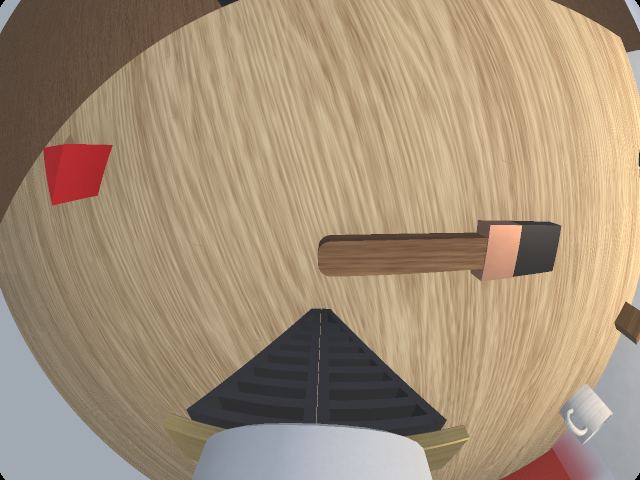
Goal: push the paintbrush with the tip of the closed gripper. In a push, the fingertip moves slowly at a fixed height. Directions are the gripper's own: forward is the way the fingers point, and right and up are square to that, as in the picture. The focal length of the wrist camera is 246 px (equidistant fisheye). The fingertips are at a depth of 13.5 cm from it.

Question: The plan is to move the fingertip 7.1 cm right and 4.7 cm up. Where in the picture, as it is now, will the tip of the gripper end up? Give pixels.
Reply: [453, 241]

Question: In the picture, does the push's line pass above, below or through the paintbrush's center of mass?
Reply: Above it

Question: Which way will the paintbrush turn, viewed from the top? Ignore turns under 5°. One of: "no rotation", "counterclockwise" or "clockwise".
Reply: clockwise

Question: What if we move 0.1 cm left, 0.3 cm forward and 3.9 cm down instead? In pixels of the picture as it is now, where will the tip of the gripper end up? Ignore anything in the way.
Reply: [316, 361]
